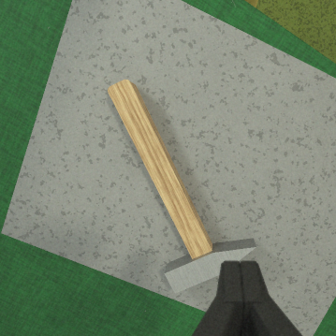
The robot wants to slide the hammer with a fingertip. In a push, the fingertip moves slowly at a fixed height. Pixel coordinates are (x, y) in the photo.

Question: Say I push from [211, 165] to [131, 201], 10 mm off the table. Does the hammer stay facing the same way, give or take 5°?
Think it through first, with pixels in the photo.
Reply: In the photo, it goes mostly left.
The center of mass is at [200, 254].
The push's line passes above the center of mass.
Pushing left, above the center of mass, turns it counterclockwise.
Answer: No
